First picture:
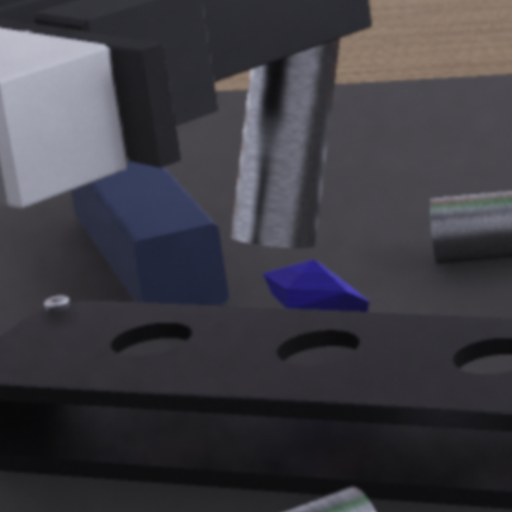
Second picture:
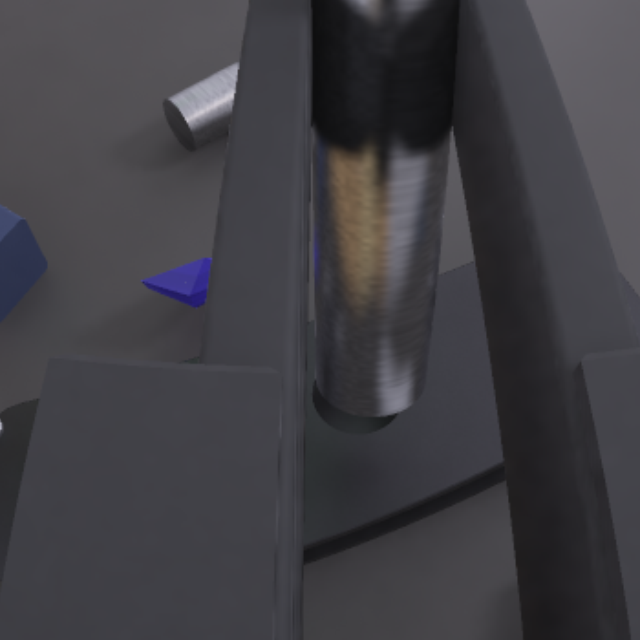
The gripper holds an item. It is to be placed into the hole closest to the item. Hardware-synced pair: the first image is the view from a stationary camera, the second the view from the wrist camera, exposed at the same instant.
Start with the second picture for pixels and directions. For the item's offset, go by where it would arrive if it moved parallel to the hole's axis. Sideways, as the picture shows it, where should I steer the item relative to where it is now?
Further left

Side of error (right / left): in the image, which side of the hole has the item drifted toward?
Right

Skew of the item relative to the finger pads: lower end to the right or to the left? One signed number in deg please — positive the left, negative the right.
0.0

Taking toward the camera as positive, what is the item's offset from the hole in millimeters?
10 mm

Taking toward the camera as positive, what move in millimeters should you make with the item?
-10 mm

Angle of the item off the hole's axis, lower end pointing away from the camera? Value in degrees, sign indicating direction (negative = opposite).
-19.3

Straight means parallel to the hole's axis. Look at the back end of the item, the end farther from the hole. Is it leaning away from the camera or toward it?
Away

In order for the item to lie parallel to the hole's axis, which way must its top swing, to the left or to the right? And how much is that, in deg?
Right, 2.2°

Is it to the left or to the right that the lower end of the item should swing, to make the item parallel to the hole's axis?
Left
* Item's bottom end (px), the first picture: [272, 241]
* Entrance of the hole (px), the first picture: [318, 346]
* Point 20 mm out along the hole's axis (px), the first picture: [308, 273]
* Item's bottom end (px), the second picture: [371, 376]
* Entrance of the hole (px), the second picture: [358, 393]
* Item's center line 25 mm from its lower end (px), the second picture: [376, 272]
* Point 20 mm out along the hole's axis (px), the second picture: [361, 356]
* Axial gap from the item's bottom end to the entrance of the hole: 32 mm
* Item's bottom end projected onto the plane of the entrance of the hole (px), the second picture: [363, 434]
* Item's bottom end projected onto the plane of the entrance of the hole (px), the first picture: [290, 363]
